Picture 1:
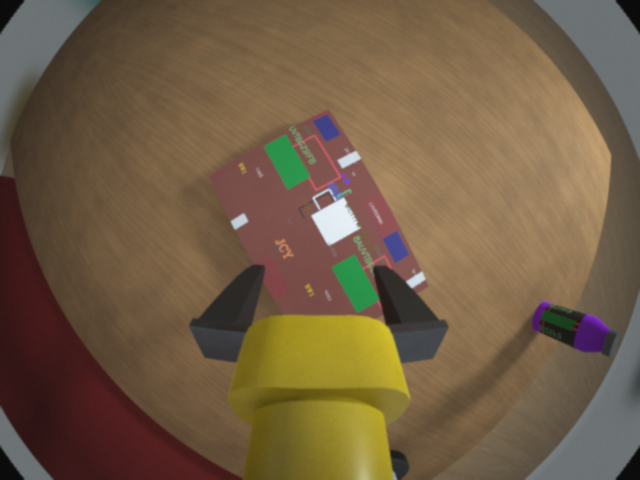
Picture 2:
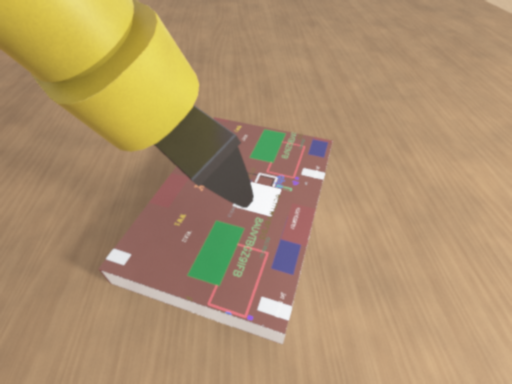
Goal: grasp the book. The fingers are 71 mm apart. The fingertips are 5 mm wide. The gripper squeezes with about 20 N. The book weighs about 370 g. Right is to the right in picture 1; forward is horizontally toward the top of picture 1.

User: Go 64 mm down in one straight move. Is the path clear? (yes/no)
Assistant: no
